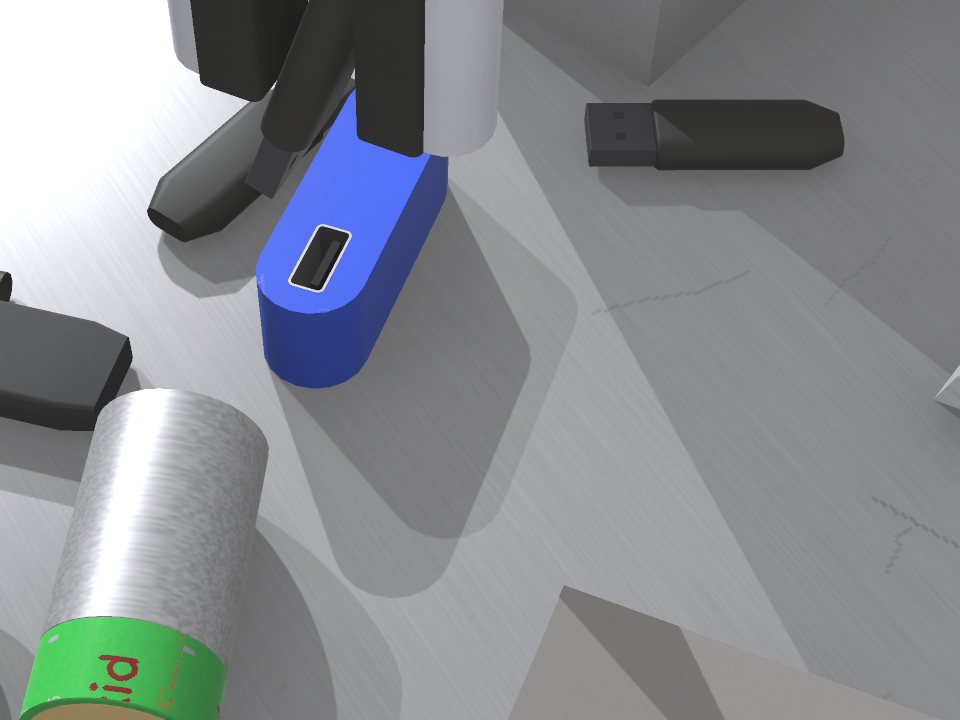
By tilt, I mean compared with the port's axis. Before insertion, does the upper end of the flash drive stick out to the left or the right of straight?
right
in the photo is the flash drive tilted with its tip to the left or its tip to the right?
left
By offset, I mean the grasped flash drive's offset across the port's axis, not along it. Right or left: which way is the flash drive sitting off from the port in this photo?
left
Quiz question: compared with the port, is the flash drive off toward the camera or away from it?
Toward it
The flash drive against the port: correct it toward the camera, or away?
away
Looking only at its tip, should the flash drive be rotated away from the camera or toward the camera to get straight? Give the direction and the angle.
Toward the camera, 9.3°
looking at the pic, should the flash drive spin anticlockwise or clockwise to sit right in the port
anticlockwise
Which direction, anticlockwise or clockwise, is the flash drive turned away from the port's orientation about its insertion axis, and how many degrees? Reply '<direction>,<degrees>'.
clockwise,4.8
